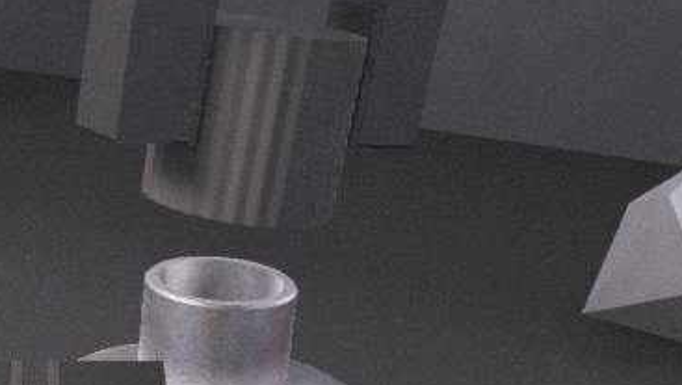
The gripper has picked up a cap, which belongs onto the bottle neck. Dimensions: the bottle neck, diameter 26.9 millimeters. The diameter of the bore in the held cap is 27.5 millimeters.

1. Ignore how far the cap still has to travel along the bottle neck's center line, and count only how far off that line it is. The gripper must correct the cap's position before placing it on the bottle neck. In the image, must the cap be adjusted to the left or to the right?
To the left
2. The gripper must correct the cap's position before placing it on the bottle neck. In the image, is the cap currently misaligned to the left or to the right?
To the right
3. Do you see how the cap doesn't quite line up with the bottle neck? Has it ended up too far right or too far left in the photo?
It's ended up too far right.
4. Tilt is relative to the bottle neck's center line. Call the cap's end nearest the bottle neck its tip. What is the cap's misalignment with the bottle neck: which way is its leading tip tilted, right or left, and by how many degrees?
Left, 4.1 degrees
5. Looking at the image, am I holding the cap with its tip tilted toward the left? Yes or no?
Yes
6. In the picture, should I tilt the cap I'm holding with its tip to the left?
No
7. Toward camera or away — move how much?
10.6 mm away from the camera.
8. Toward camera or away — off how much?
10.6 mm toward the camera.
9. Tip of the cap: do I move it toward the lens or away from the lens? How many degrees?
Away from the lens, 3.4°
